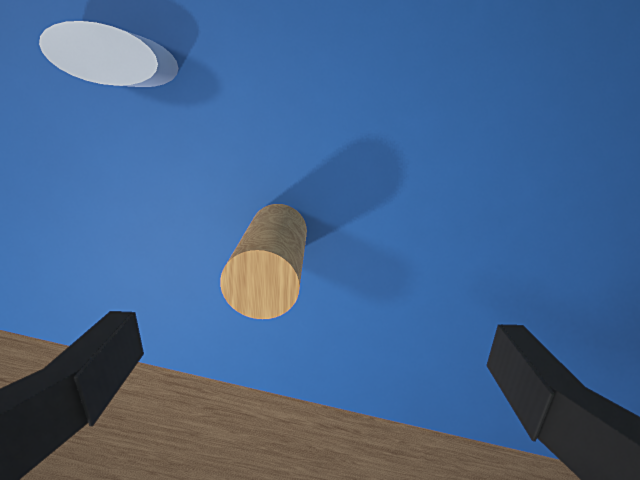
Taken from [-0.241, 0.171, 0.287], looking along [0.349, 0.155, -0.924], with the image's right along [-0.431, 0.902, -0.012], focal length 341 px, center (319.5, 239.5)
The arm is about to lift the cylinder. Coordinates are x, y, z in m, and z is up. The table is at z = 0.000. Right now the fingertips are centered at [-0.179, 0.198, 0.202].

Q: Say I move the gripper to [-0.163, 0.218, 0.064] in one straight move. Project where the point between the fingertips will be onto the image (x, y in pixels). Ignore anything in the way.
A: [336, 238]

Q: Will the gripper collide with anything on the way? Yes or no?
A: Yes
